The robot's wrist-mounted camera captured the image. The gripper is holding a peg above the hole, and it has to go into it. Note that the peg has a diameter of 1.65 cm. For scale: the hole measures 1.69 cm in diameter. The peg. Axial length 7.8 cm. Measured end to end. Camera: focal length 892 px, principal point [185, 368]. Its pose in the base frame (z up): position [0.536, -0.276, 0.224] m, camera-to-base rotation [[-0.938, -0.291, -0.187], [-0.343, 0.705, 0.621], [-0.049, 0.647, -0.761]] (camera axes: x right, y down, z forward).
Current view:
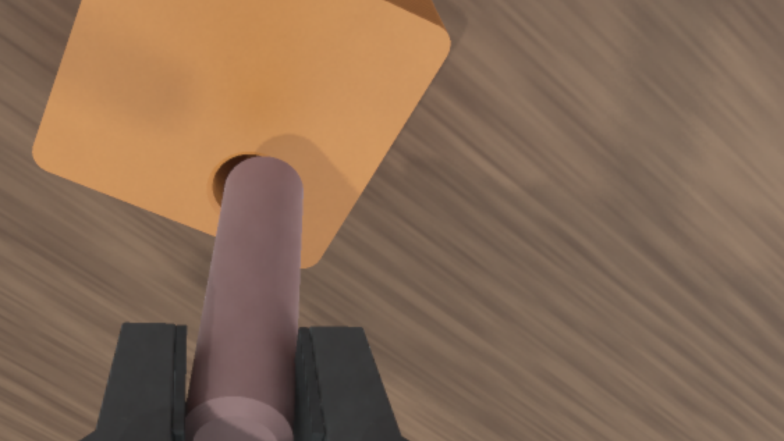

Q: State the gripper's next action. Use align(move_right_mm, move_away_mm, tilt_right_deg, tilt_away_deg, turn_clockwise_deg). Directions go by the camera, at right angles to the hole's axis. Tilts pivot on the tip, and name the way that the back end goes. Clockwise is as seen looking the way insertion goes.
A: align(-3.6, 10.8, 4, 1, 0)
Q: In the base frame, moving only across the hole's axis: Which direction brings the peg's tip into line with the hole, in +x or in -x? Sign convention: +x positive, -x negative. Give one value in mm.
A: -1.2
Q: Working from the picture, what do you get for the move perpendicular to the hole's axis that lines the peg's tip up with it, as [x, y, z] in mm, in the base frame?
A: [-1.2, 11.3, 0.0]
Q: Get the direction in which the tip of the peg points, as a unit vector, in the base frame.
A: [-0.07, -0.02, -1.00]
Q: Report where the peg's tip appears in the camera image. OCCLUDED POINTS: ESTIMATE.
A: [264, 187]
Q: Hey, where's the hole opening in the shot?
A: [248, 189]
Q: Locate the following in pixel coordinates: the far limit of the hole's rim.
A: [249, 220]
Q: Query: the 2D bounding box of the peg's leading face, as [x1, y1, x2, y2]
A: [234, 160, 293, 213]
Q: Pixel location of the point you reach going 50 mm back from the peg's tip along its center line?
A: [248, 332]
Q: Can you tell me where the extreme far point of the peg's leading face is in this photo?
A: [264, 213]
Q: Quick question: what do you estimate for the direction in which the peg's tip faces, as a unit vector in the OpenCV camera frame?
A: [0.12, -0.64, 0.76]
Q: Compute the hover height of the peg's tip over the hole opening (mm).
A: 19.0 mm
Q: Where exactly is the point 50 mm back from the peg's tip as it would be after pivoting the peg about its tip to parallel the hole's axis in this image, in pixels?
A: [269, 334]
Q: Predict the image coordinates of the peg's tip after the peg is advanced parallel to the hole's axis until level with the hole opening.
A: [262, 146]
